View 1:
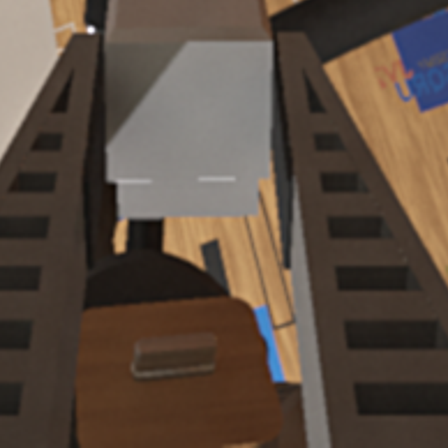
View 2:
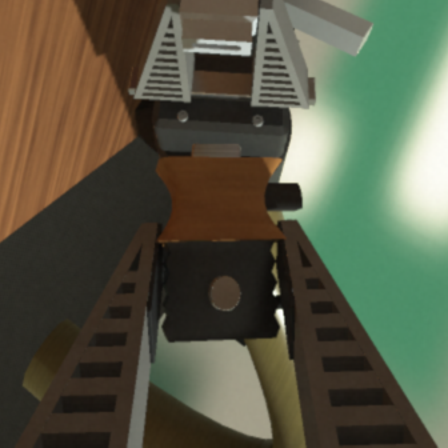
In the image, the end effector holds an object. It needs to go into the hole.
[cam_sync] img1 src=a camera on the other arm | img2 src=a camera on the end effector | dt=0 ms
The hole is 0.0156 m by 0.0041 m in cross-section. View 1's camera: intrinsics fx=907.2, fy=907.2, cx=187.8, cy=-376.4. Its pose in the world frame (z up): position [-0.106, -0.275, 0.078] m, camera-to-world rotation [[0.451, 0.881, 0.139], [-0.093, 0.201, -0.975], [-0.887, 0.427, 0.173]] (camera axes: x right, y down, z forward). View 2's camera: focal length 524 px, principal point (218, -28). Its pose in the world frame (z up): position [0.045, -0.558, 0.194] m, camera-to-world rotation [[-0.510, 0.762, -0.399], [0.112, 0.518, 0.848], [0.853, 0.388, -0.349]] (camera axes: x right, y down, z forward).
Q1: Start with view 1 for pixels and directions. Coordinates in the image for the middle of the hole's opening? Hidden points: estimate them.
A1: (188, 189)
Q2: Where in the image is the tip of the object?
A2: (176, 342)
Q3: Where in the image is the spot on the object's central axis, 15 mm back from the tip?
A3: (169, 414)
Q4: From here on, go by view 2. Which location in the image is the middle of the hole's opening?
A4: (216, 47)
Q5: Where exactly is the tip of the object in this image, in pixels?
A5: (216, 144)
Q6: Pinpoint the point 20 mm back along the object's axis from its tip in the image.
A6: (217, 220)
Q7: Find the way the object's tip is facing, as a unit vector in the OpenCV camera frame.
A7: [-0.02, -0.86, 0.50]
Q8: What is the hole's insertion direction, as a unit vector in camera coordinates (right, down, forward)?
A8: [0.07, -0.86, 0.51]
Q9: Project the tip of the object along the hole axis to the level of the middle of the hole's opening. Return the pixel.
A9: (222, 47)
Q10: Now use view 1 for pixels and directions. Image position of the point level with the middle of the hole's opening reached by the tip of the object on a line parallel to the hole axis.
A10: (175, 189)
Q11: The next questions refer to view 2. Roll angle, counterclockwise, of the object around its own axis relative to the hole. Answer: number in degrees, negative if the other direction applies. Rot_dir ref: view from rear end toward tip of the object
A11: -9
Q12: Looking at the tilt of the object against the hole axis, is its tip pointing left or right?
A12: left
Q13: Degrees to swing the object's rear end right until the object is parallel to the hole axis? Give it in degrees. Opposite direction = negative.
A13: -5
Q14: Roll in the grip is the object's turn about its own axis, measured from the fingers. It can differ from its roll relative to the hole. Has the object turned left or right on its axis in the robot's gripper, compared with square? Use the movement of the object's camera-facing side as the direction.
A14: right
